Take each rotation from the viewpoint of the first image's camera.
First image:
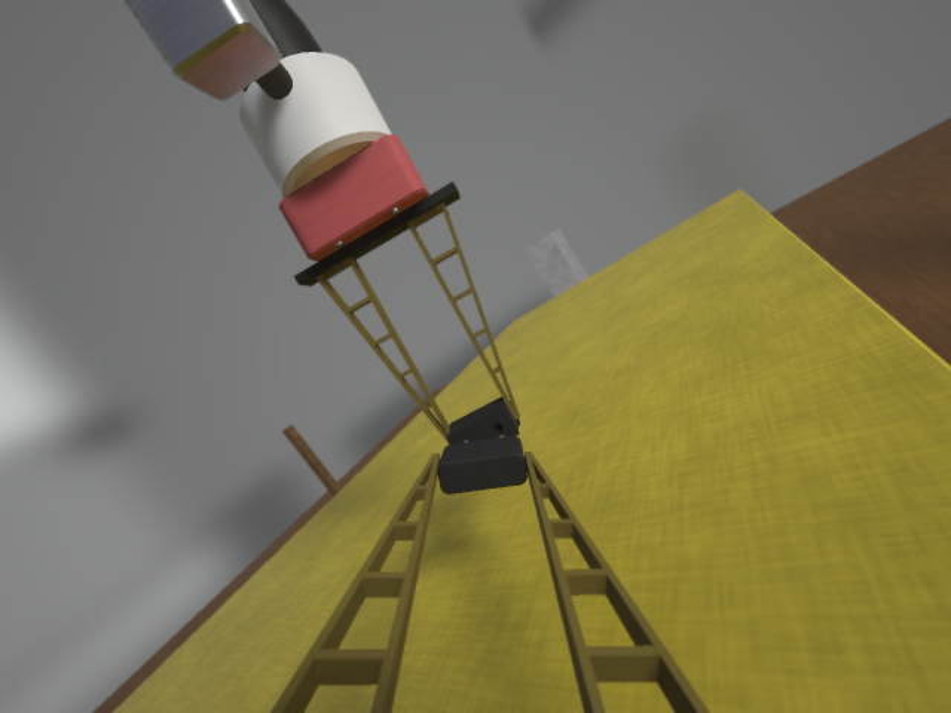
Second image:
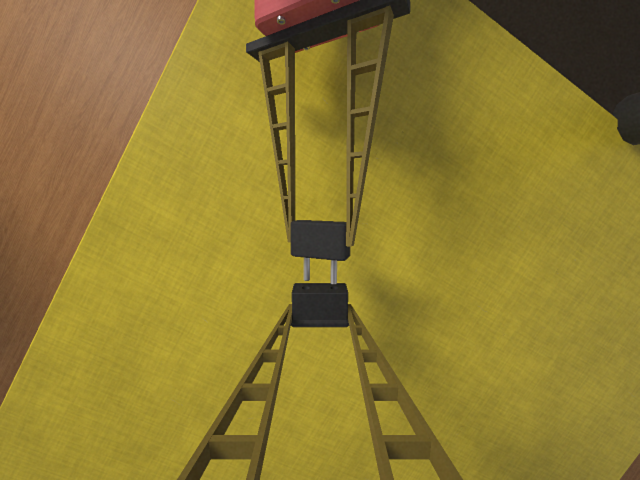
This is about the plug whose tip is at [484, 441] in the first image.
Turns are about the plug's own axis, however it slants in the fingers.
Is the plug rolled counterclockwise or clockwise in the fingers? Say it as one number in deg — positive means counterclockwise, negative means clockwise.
8.1
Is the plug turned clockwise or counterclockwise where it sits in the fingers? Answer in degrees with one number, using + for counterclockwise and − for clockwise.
8.1
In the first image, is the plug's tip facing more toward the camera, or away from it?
Away
